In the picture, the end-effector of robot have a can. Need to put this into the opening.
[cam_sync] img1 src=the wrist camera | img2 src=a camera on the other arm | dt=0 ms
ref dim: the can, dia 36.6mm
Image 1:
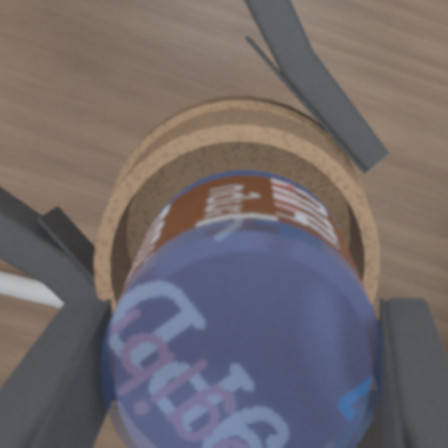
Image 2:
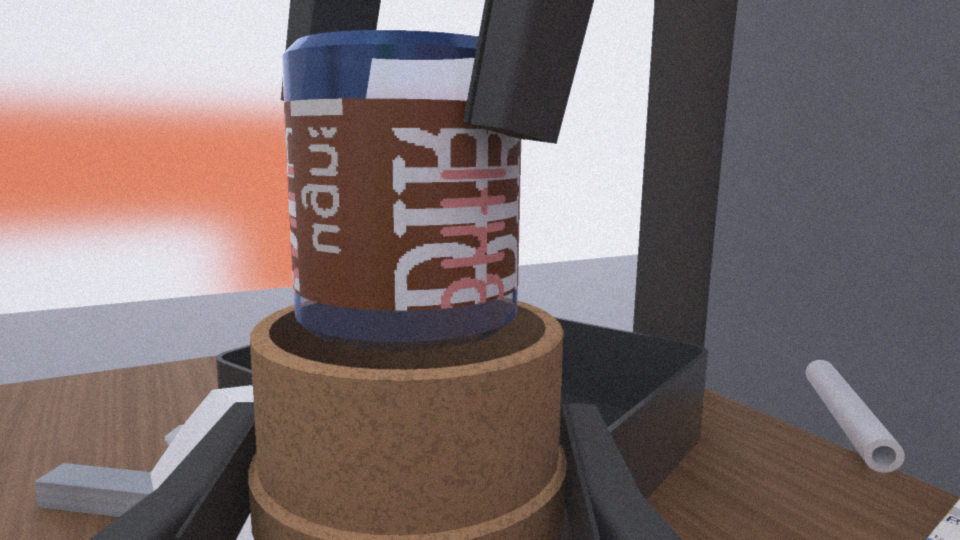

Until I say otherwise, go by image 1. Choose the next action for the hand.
It's lined up and straight, so slide it straight in.
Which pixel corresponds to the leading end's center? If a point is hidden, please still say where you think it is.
[244, 268]
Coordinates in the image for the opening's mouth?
[239, 266]
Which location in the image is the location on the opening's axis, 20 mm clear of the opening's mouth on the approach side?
[238, 306]
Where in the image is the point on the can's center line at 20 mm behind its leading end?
[244, 309]
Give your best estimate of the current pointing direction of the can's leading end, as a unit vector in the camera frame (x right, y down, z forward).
[-0.09, -0.11, 0.99]
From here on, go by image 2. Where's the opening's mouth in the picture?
[410, 322]
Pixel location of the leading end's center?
[408, 319]
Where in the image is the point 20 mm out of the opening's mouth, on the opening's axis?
[409, 202]
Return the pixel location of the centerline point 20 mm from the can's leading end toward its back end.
[406, 200]
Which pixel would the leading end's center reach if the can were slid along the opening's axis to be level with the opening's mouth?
[408, 321]
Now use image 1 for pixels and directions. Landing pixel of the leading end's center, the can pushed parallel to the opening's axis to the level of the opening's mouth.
[244, 268]
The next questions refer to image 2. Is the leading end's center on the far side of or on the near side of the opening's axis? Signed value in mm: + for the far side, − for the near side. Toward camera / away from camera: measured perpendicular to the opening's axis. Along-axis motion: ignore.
+1.0
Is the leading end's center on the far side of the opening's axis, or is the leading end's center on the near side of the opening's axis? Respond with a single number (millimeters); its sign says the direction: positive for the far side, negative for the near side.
+1.0
